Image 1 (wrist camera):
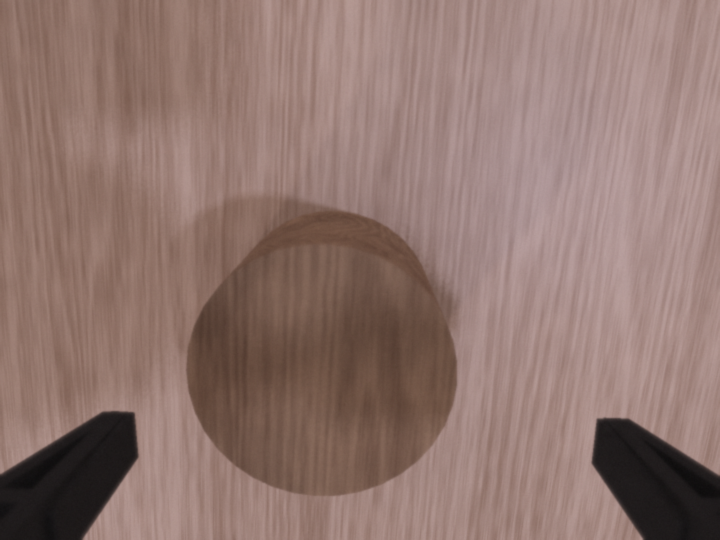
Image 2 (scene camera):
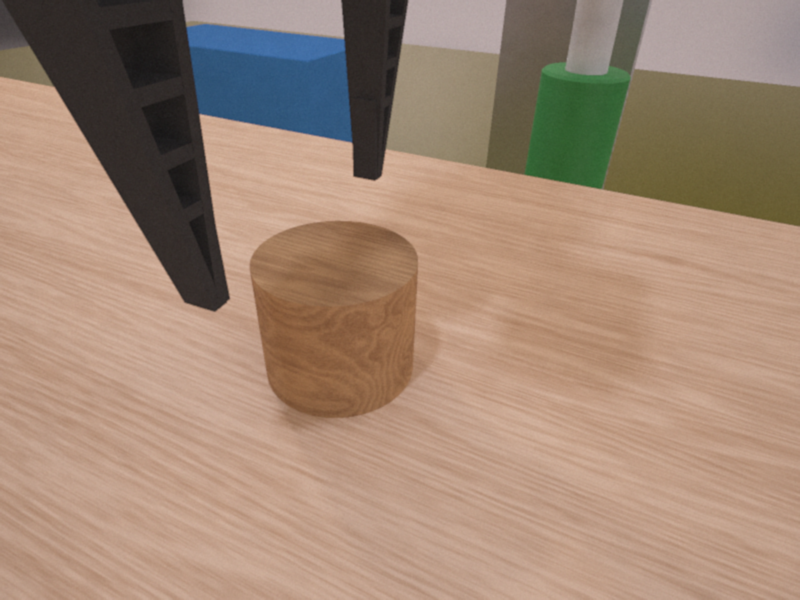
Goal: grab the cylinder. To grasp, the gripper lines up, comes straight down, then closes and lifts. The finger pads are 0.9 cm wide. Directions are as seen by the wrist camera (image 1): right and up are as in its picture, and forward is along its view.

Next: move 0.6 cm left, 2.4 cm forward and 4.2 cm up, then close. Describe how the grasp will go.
A finger catches its edge, and pushes it aside.

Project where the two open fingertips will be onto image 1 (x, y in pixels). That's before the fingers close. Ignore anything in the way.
(150, 212) and (521, 216)
